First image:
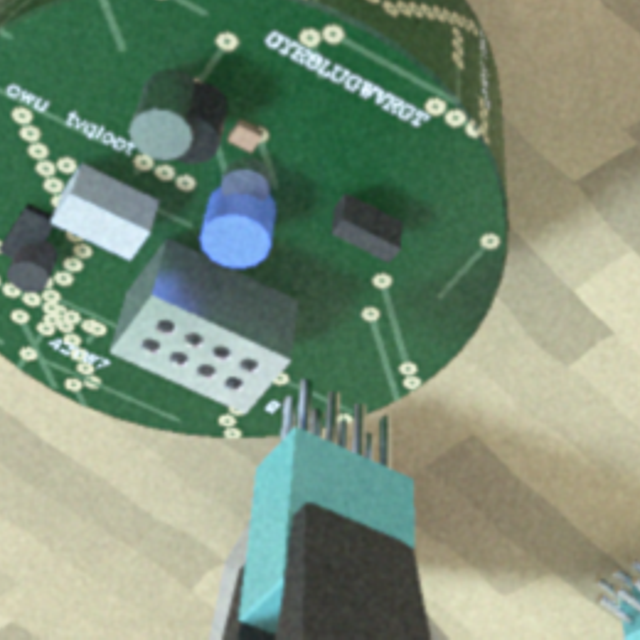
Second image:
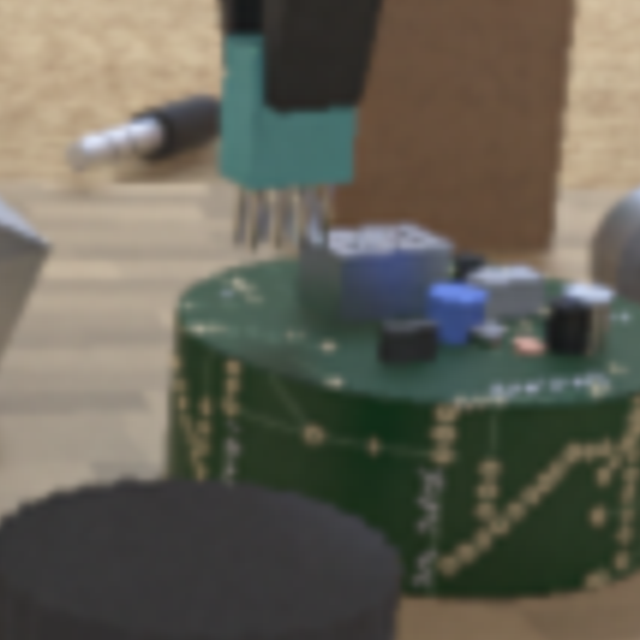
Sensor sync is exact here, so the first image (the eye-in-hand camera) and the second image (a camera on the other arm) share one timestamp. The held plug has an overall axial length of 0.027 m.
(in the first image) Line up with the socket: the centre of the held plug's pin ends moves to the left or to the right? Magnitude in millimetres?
left, 16.2 mm

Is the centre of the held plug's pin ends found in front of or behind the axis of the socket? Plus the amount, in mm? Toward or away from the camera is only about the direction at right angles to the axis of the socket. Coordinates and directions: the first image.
behind, 4.3 mm

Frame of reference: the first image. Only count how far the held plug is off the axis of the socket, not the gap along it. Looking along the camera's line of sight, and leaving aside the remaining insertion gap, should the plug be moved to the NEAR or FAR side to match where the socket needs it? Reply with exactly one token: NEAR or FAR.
NEAR
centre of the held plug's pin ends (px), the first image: [338, 410]
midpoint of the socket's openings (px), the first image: [200, 356]
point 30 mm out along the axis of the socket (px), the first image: [150, 595]
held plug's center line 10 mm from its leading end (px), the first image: [334, 483]
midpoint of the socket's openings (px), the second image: [377, 239]
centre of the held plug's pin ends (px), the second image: [281, 243]
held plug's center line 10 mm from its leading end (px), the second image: [285, 168]
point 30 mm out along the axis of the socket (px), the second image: [396, 18]
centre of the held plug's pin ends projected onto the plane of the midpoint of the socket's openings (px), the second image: [281, 253]
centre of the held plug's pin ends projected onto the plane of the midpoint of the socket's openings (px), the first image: [339, 401]

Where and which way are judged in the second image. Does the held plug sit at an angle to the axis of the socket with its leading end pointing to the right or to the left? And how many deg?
right, 1.6°
